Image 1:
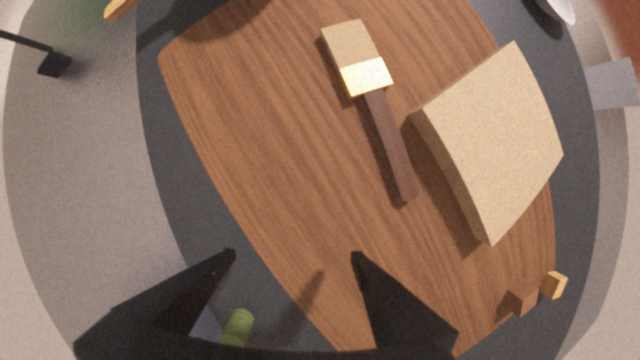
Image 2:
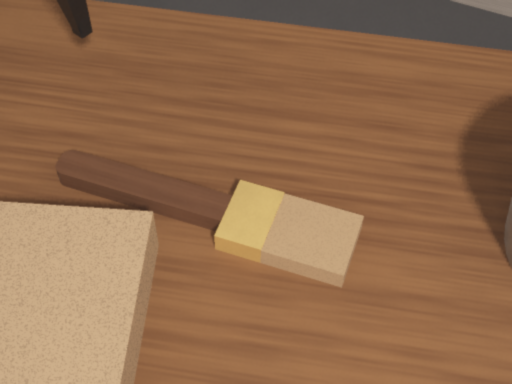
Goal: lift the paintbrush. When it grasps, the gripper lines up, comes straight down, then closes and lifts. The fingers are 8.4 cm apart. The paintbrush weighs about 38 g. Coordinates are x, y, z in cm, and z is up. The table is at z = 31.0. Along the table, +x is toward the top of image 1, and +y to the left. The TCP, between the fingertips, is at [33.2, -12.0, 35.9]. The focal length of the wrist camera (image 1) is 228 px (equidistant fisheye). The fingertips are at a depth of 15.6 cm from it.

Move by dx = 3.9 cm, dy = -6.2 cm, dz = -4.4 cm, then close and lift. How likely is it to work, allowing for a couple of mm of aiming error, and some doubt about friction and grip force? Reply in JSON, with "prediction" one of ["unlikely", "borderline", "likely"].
{"prediction": "unlikely"}

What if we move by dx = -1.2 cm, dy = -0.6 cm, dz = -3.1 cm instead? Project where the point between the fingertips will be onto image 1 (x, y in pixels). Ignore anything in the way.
[302, 254]

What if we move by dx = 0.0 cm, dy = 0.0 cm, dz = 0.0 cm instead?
[291, 257]
